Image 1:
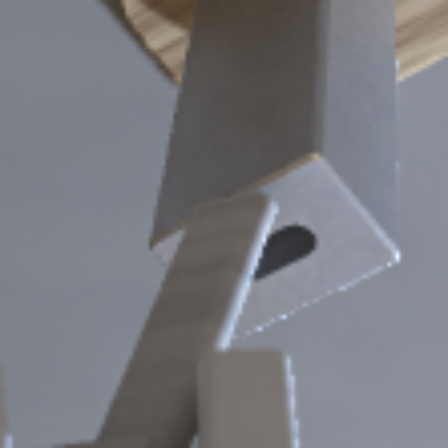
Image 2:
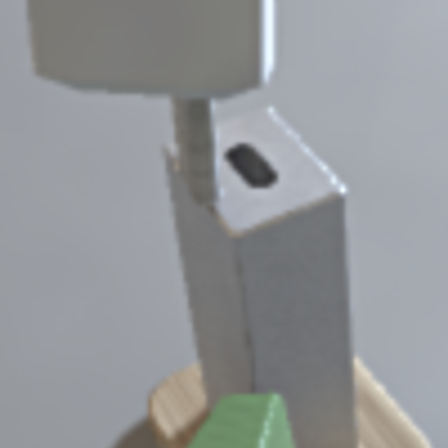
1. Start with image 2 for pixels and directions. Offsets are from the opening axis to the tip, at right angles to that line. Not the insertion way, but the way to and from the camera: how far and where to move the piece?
1.9 mm farther from the camera
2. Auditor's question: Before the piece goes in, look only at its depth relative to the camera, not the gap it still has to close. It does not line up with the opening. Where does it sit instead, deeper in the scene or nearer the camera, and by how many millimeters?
Nearer the camera, 1.9 mm
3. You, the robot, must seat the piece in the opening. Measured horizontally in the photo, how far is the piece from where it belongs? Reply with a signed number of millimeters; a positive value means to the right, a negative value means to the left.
-5.1 mm
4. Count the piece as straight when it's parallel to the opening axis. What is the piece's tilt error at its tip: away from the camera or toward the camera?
The tip is off by 10.9° away from the camera.
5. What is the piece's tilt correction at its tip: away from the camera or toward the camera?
The tip needs 10.9° toward the camera.
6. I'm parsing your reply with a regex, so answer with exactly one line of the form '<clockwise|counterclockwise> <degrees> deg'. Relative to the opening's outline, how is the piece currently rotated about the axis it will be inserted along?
clockwise 9.2 deg
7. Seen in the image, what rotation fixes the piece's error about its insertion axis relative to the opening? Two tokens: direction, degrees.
anticlockwise 9.2
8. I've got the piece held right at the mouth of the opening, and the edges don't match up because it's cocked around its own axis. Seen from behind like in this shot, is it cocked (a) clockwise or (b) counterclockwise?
a
